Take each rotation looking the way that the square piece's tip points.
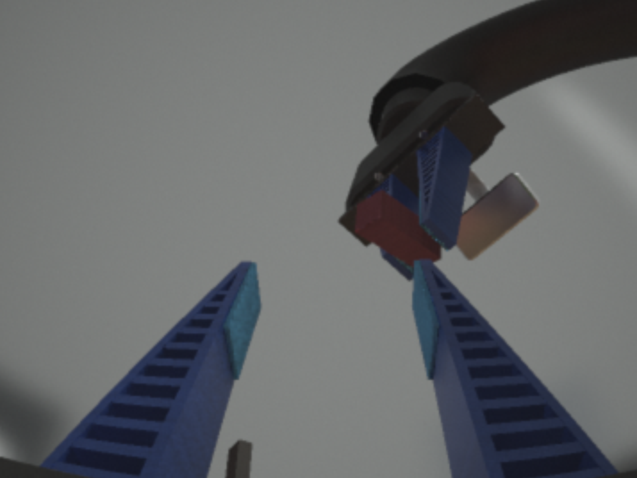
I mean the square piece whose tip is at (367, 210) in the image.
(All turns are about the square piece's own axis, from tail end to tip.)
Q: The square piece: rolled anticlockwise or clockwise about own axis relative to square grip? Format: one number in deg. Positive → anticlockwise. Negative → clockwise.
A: 17
